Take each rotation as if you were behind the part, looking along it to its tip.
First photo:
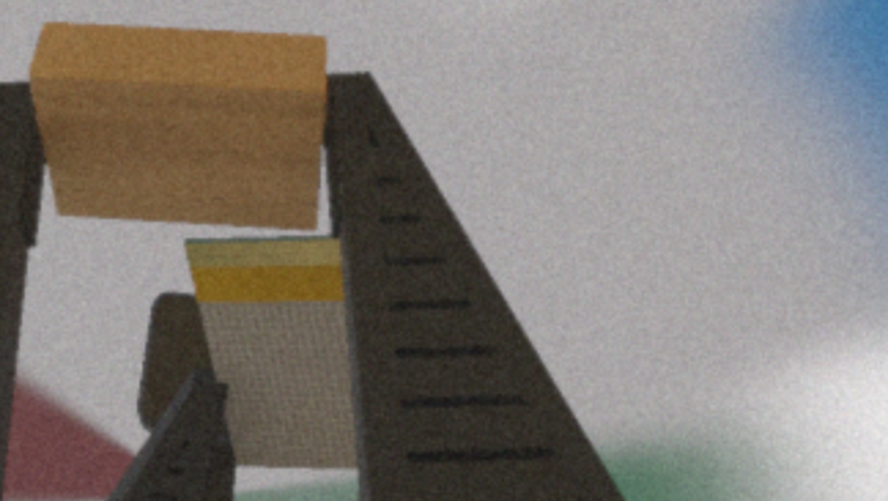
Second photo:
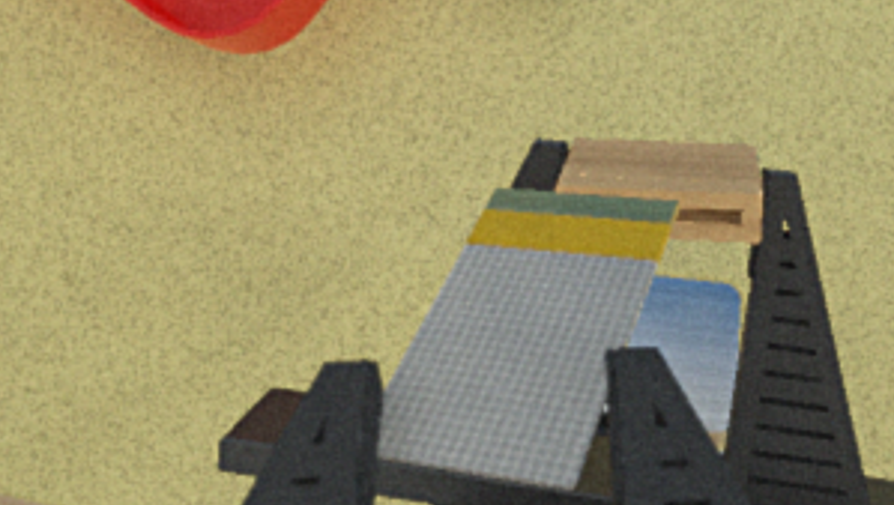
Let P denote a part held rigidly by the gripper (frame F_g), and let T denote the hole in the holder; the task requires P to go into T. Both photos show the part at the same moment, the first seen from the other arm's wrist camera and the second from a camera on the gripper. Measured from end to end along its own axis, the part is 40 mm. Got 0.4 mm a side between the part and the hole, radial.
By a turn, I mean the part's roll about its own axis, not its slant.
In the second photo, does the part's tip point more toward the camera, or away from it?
away

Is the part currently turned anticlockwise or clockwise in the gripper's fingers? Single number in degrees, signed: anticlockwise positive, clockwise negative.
9.5

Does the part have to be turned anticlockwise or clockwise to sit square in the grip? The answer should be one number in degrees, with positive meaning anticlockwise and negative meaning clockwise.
-9.5
